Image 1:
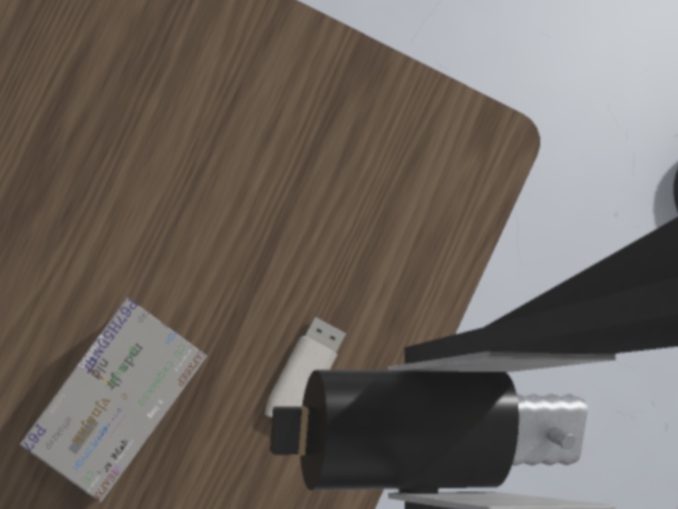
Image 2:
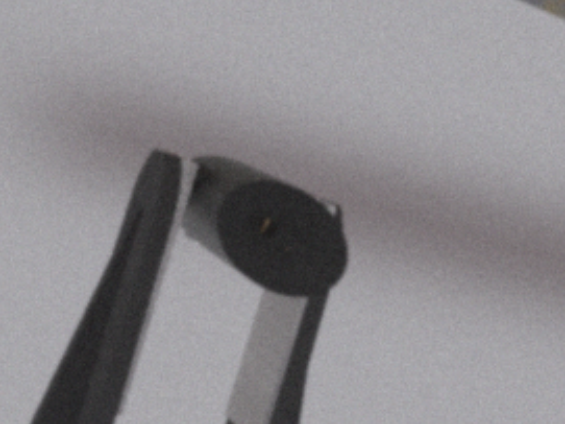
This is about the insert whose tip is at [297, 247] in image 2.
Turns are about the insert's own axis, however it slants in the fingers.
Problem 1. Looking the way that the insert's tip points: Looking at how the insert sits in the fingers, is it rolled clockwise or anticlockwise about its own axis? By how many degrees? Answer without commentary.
16° anticlockwise
